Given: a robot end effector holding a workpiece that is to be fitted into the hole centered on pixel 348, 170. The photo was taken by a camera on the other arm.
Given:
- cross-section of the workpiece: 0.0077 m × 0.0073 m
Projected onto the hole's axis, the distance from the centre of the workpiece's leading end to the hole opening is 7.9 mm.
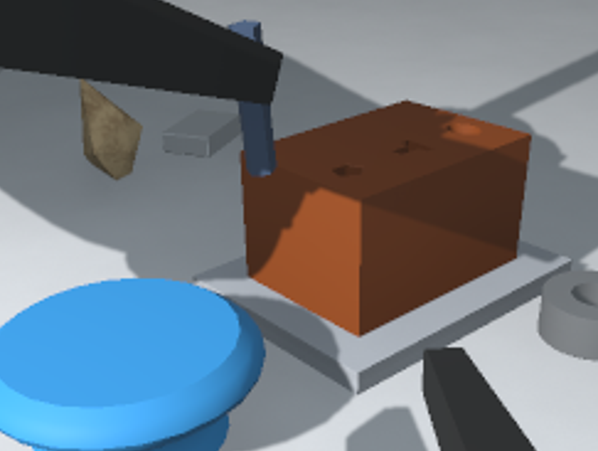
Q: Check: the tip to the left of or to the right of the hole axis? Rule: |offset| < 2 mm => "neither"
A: left

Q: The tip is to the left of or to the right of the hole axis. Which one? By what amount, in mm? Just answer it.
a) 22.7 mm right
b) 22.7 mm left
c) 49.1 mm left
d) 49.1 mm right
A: b

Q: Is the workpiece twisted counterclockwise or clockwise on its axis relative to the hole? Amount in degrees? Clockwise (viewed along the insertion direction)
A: Hard to tell from this view: probably between 39 deg clockwise and 1 deg clockwise. I'd look again from closer, or from another side.

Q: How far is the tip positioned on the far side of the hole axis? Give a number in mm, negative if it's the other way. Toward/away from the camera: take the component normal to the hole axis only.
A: -19.4
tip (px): (261, 170)
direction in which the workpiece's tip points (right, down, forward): [0.10, 0.80, 0.58]
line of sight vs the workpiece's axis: 66 deg
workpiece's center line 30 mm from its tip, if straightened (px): (255, 47)
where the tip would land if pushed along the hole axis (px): (263, 199)
